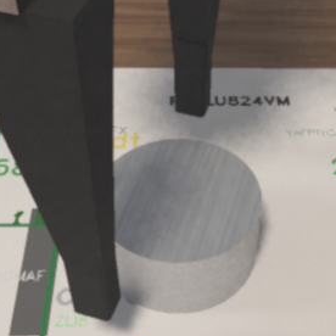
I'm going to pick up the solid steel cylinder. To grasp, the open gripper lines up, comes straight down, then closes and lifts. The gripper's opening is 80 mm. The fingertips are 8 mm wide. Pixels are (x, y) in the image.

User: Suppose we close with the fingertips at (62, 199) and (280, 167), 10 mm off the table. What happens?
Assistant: It slips out as the fingers close.
